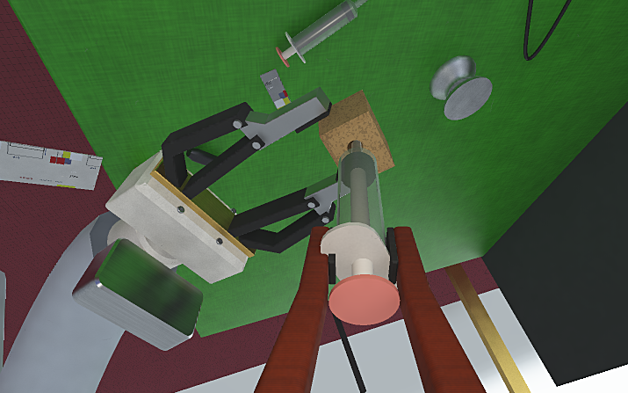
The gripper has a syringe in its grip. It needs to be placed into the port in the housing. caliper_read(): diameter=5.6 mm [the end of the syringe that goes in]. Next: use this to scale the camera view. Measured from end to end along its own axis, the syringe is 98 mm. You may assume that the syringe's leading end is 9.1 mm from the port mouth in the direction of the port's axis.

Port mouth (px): (355, 147)
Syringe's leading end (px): (356, 144)
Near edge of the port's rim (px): (353, 140)
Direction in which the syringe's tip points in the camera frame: [0.00, -0.64, 0.77]
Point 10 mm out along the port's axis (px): (357, 157)
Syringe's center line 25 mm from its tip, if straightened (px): (362, 172)
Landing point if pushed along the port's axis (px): (354, 135)

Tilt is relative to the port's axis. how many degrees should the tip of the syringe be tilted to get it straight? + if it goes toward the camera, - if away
+2°

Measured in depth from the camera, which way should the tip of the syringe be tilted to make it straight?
Toward the camera

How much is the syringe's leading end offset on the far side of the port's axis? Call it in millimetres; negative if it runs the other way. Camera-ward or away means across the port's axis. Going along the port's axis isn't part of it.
-7

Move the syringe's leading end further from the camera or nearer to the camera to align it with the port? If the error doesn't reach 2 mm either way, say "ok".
Further

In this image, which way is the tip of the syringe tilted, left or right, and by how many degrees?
Right, 4 degrees

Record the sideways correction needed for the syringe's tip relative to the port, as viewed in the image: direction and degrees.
Left, 4°
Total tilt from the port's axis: 5°
